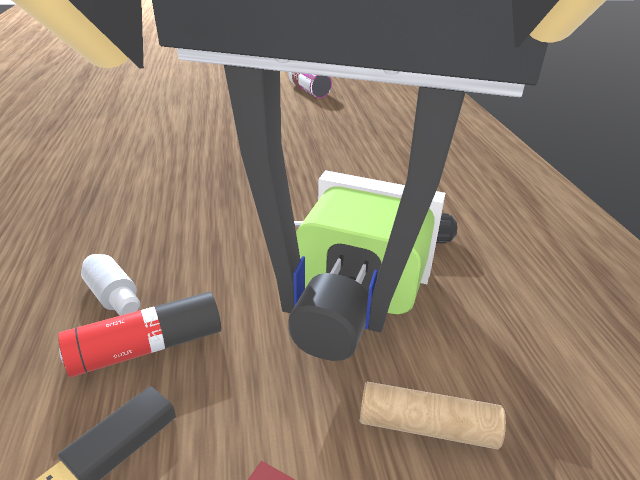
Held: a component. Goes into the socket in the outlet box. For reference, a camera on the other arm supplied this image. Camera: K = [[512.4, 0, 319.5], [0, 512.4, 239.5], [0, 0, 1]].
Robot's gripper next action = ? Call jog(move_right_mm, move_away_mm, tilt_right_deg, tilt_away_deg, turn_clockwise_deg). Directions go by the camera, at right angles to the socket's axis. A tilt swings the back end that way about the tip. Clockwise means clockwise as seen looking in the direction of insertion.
jog(0.1, 0.0, 0, 0, 0)
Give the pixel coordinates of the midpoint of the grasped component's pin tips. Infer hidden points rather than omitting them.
(351, 274)
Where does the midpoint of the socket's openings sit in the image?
(352, 271)
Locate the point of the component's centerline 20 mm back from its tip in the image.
(338, 299)
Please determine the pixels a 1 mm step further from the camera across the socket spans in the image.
1.5
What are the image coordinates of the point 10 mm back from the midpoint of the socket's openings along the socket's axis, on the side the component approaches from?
(347, 283)
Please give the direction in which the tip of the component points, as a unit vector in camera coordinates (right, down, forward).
[0.34, -0.53, 0.78]
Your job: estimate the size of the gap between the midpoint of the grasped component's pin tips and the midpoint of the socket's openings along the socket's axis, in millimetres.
3
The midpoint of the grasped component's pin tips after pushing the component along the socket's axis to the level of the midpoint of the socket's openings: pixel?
(352, 271)
